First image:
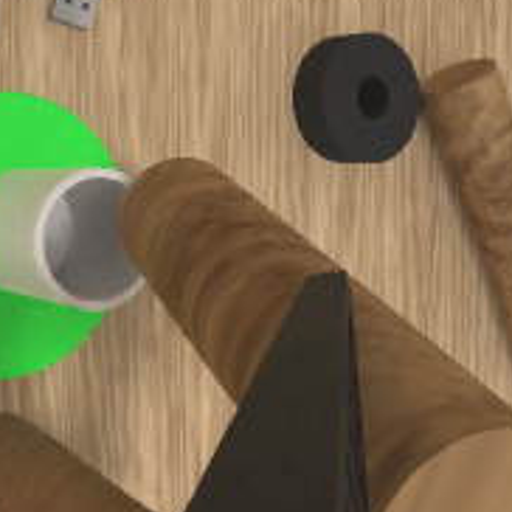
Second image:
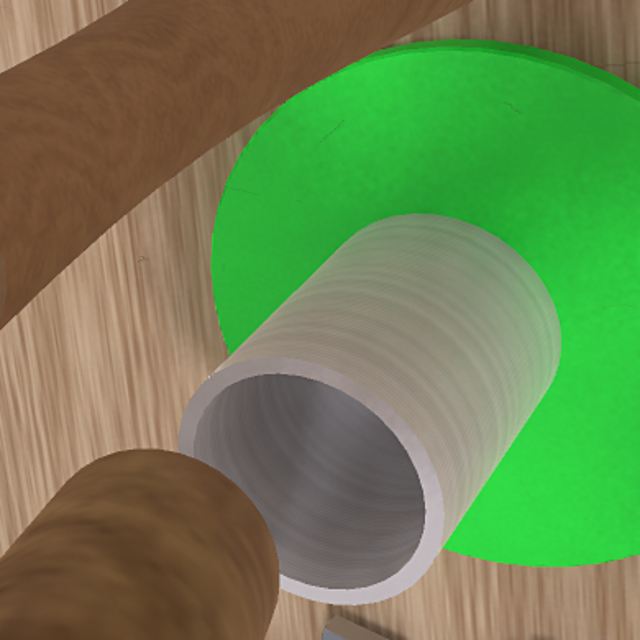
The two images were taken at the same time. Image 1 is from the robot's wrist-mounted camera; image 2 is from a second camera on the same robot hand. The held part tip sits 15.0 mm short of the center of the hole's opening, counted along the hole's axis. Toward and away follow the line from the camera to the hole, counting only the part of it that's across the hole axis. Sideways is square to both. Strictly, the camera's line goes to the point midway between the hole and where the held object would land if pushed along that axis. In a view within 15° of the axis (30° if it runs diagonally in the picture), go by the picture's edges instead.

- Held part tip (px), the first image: x=179, y=218
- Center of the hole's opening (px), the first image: x=99, y=239
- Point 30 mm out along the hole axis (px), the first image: x=169, y=248
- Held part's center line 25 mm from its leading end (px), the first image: x=212, y=253
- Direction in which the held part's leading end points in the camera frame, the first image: [-0.41, -0.44, 0.80]
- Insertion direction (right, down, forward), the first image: [-0.66, -0.19, 0.72]
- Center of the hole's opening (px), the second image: x=304, y=483
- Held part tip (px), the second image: x=156, y=565
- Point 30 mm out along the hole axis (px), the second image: x=186, y=625
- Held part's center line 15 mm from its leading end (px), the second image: x=126, y=615
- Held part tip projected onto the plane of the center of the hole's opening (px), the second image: x=214, y=500
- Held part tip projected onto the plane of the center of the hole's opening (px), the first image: x=144, y=215
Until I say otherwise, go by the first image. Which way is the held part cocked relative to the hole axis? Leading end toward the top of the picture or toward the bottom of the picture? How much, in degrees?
15° up
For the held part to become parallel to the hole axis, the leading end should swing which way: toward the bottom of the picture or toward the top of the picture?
Down
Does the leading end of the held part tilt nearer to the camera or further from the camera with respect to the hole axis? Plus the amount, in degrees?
15° further
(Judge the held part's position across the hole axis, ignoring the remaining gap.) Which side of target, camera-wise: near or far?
Far.
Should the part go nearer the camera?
Yes
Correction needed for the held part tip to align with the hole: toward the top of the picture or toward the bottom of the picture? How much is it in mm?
6.5 mm down
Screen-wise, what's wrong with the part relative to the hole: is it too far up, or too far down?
It's too far up on the screen.
